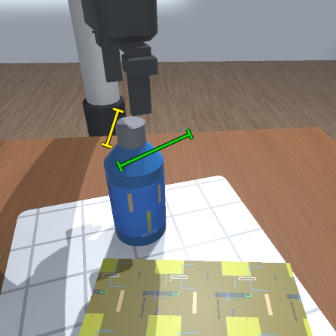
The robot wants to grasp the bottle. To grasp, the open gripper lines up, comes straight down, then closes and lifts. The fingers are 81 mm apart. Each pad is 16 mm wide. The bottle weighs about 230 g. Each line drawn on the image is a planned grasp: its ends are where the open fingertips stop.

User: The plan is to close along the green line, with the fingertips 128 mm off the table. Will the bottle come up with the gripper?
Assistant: No
